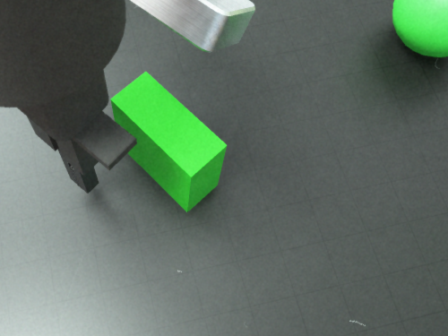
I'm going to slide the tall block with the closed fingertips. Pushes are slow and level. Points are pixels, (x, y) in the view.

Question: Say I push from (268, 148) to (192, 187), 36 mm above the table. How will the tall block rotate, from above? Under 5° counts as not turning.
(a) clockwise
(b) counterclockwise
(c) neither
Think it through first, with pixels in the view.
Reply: In the view, it goes mostly left.
The center of mass is at (167, 144).
The push's line passes below the center of mass.
Pushing left, below the center of mass, turns it clockwise.
Answer: a
